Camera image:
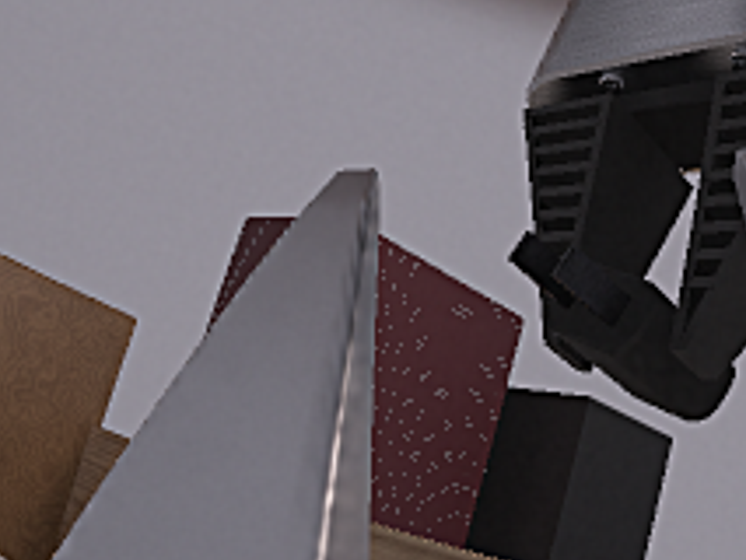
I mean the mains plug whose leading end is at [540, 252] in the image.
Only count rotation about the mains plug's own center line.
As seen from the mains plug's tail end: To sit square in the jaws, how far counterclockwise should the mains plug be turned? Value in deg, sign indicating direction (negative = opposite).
-16.2

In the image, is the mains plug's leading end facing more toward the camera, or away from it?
toward
